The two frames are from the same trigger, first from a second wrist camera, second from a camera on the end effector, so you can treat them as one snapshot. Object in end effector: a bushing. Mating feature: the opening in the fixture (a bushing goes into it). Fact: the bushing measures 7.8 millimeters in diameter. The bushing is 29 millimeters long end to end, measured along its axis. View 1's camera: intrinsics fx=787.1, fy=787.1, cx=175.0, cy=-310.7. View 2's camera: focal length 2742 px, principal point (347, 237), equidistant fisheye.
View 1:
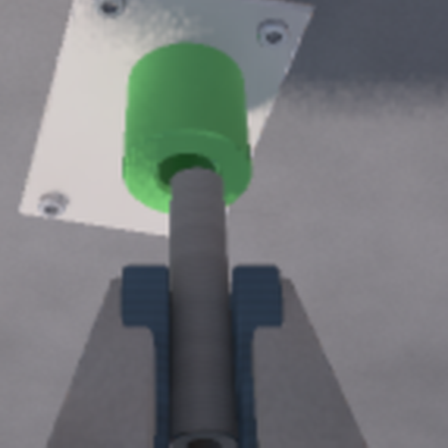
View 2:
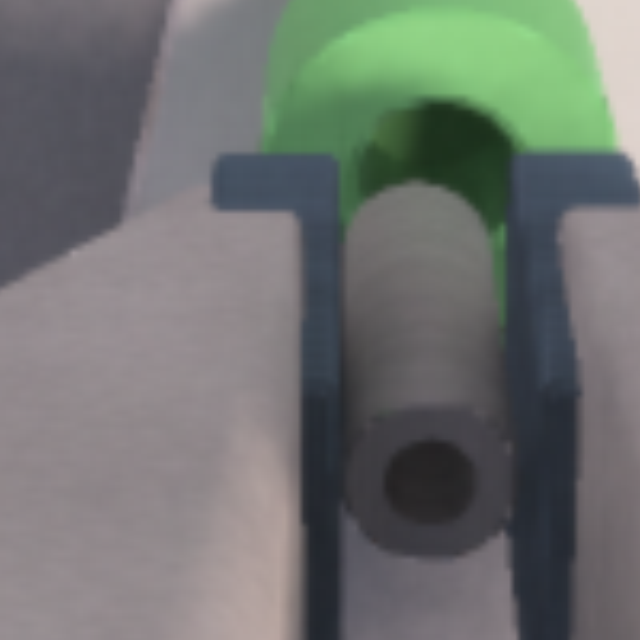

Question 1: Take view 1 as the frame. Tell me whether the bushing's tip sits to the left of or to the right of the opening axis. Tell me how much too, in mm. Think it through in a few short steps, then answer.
Leading end at (196, 184), opening at (187, 175)
Gap along the axis ≈ 3.1 mm
Pushed straight in, it lands at (196, 163)
Its miss has a component of 9.4 px right
Scale that way ≈ 6.68 px/mm
Offset = 9.4 / 6.68 = 1.4 mm
Answer: Right, 1.4 mm

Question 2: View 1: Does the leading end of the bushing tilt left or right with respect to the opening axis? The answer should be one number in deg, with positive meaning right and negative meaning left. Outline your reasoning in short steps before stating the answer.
Leading end at (196, 184)
20 mm back along its center line: (201, 350)
If it were straight, that would be at (201, 344)
The difference has a component of 0.3 px right
At about 8.16 px/mm, that's 0.3 / 8.16 = 0.0 mm
Its tail end leans asin(0.0 / 20) = 0° that way
Answer: 0

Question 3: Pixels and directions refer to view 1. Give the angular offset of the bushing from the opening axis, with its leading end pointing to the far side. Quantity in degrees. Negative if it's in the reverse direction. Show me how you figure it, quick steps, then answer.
If it were straight, the bushing would be seen about 56° from end-on
It's seen about 60° from end-on
Its tail end leans 60 - 56 = 4° to the far side, so its leading end points to the near side
Answer: -4

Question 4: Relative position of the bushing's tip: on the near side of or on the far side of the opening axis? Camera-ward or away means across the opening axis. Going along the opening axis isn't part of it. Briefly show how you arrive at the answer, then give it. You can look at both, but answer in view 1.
View 1: leading end at (196, 184), opening at (187, 175)
View 2: leading end at (416, 253), opening at (440, 183)
Let g be the gap along the axis, d the offset away from view 1's camera, and s the offset to the right in view 1
s ≈ 1.4 mm
In view 1 it looks 1.1 mm out along the axis: 0.83 g + 0.56 d = 1.1
In view 2 it looks 3.6 mm out along the axis: 0.38 g - 0.92 d - 0.06 s = 3.6
Solving: g = 3.1 mm, d = -2.7 mm
Answer: Near side
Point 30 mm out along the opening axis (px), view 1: (190, 427)
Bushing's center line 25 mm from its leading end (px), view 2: (428, 445)
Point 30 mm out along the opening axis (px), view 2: (462, 441)
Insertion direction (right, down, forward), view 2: [0.00, -0.40, 0.92]
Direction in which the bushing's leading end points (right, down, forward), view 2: [0.00, -0.34, 0.94]
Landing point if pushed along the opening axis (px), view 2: (415, 230)
